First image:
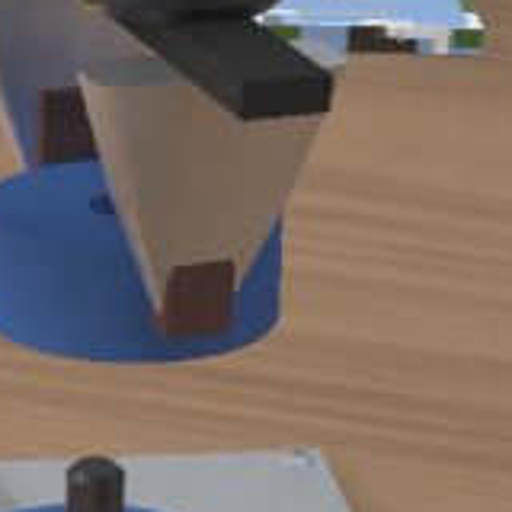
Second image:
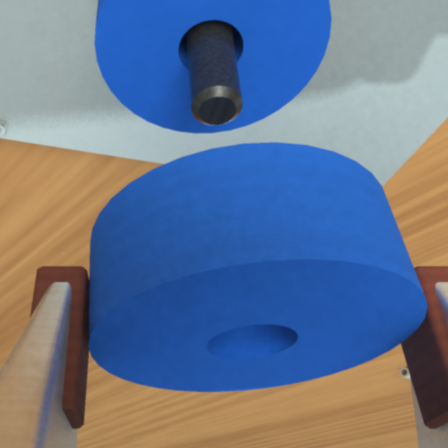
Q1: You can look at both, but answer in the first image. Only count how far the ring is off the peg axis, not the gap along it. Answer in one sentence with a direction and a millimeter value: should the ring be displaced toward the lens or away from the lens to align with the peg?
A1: It should be displaced 3.4 mm toward the lens.
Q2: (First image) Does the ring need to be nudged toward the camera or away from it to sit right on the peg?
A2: Toward it
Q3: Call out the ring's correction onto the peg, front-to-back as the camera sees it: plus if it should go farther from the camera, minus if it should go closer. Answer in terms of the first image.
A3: -3.4 mm
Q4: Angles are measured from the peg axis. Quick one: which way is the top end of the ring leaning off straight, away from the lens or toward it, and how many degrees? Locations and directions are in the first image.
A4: Away from the lens, 3°
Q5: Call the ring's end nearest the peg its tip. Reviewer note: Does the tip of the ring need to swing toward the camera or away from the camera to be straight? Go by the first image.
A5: The tip needs to swing 3° away from the camera.
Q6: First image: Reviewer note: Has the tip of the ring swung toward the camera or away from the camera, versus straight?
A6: The tip has swung 3° toward the camera.
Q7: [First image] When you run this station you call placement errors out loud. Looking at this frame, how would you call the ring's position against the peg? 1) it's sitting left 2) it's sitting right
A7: 2
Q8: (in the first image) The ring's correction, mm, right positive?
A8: -4.3 mm
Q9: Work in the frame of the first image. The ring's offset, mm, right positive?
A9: 4.3 mm
